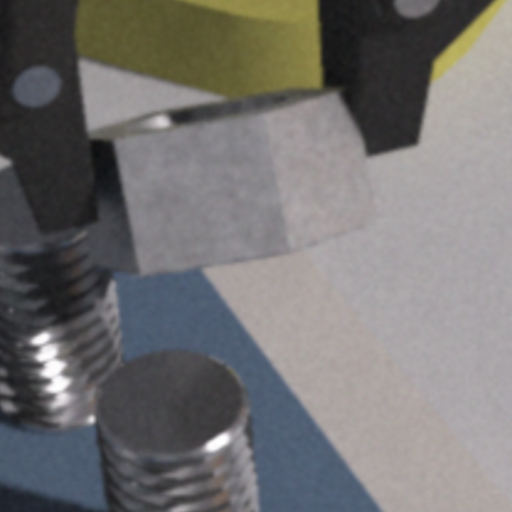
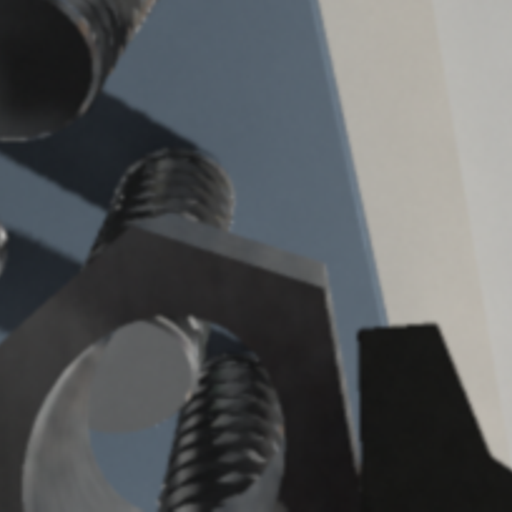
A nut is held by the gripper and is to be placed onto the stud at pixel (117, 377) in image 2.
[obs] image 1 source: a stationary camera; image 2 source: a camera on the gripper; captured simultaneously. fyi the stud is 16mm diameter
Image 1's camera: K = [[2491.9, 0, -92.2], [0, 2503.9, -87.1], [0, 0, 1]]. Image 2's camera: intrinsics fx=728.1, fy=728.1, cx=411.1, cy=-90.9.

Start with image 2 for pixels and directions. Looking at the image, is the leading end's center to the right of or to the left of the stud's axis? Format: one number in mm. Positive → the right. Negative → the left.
+7.0
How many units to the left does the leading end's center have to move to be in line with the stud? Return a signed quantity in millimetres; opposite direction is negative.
+7.0
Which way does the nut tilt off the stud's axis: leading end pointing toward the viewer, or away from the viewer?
Away
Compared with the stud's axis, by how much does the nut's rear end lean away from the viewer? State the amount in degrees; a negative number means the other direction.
-33
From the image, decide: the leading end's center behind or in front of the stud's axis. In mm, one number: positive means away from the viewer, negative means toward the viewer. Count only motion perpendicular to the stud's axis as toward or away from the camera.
-11.1
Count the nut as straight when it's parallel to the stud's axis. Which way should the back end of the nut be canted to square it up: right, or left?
It should be canted right.
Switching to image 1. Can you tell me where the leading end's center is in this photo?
(233, 245)
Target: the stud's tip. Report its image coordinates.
(170, 400)
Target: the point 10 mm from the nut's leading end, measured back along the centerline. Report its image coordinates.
(214, 147)
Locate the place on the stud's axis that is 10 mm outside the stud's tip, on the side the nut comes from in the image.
(162, 326)
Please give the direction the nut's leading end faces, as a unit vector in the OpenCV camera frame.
[0.19, 0.98, -0.02]
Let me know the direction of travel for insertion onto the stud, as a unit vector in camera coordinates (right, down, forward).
[0.14, 0.83, 0.54]
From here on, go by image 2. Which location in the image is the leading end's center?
(192, 396)
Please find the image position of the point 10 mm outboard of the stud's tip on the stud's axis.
(84, 477)
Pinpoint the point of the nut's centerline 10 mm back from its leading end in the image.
(167, 438)
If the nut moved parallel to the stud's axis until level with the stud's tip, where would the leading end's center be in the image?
(213, 300)
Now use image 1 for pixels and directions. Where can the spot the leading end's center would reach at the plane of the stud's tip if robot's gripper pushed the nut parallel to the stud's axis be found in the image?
(240, 321)
